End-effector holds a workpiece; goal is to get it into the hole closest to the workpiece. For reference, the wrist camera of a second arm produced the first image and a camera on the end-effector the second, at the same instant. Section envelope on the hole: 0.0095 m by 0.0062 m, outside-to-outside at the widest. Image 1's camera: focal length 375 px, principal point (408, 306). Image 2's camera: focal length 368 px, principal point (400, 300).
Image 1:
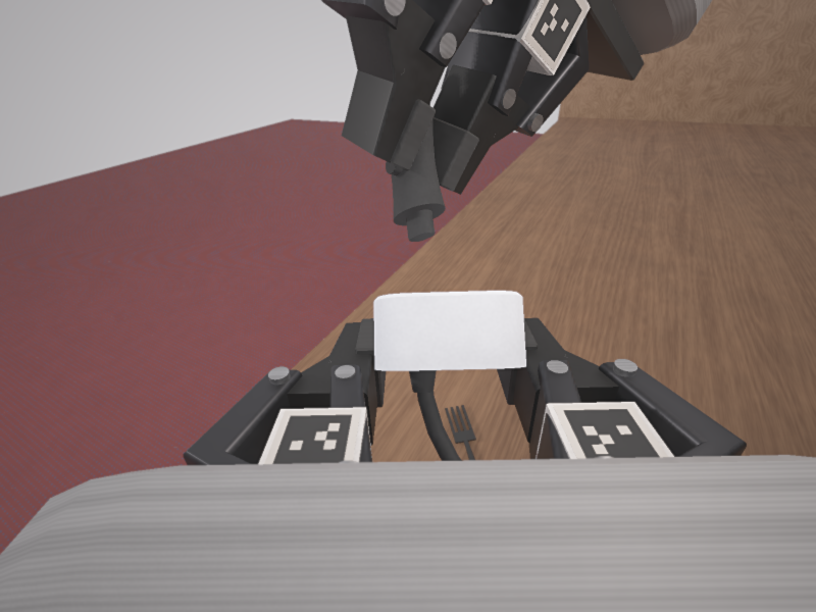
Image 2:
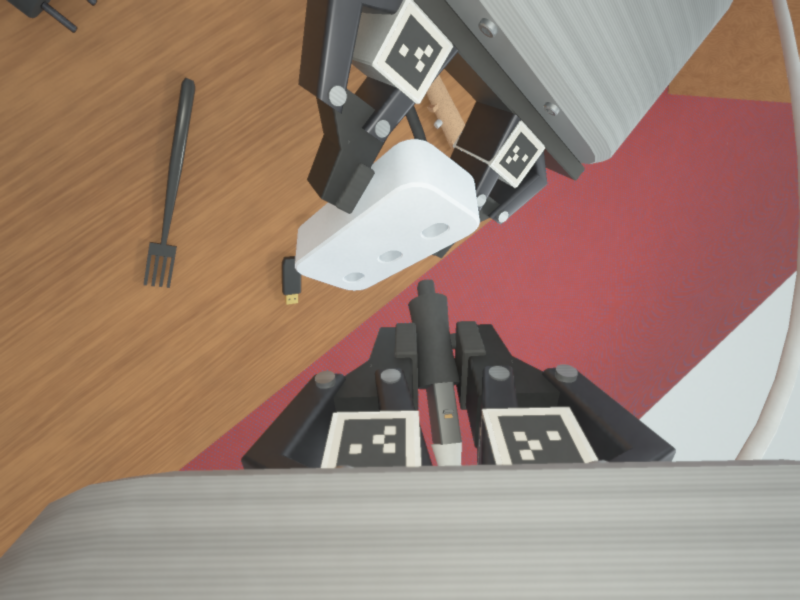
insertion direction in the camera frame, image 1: [0.02, 0.99, -0.11]
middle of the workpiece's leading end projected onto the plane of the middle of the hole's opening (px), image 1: (423, 302)
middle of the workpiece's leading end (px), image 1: (421, 237)

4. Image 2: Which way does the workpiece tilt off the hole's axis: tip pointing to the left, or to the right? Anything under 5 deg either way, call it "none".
none

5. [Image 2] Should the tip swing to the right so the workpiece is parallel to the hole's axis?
yes
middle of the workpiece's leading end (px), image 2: (425, 284)
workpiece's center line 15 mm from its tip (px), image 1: (414, 184)
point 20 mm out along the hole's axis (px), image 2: (439, 286)

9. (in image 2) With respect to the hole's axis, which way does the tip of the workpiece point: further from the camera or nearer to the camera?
nearer
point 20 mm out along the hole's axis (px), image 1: (418, 222)
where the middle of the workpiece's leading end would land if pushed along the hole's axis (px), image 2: (422, 237)
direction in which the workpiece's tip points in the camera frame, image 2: [-0.10, -0.94, 0.33]

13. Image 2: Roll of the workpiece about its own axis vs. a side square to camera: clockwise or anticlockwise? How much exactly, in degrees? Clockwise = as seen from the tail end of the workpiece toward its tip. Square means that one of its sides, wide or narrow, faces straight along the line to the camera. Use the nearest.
clockwise, 11 deg
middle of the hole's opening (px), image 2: (435, 231)

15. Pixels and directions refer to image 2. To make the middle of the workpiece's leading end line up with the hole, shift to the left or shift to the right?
right

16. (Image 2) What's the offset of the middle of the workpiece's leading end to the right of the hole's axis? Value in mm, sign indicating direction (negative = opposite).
-4.4
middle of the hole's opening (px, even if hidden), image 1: (420, 300)

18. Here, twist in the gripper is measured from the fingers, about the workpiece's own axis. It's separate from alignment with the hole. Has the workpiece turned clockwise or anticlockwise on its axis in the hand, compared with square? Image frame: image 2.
clockwise

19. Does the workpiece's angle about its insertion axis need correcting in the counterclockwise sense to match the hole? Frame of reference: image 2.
No.

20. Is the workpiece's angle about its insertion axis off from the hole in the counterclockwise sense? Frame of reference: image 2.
Yes.

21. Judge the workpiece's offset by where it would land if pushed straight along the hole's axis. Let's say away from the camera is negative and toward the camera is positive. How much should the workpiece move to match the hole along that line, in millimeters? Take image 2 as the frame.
+2.6 mm

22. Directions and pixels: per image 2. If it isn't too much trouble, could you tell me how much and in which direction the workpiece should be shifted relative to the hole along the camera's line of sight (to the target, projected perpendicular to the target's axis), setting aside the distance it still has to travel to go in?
2.6 mm toward the camera
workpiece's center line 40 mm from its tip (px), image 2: (442, 415)

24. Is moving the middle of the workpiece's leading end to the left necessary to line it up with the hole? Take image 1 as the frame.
yes

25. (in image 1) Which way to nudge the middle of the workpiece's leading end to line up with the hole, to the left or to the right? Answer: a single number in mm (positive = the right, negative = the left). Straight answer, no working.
-0.7
